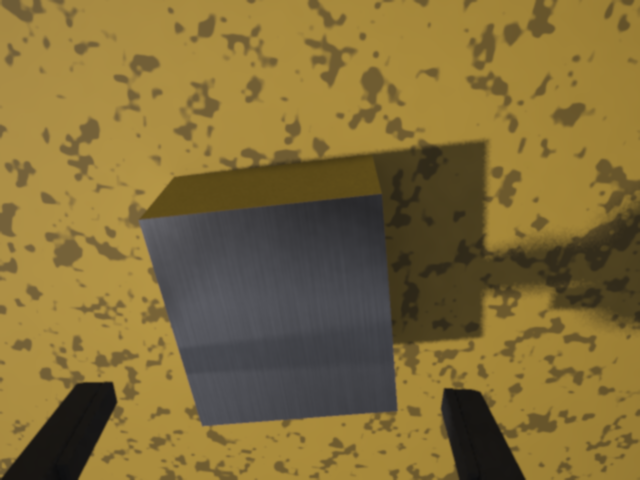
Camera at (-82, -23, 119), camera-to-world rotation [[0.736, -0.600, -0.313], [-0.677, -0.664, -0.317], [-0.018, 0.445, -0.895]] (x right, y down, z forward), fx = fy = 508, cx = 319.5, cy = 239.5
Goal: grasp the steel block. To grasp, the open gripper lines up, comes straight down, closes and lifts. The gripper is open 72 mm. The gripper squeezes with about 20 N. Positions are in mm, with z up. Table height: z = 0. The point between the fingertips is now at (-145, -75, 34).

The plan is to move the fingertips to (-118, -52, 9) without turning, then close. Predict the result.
It's held firmly, and lifts cleanly.
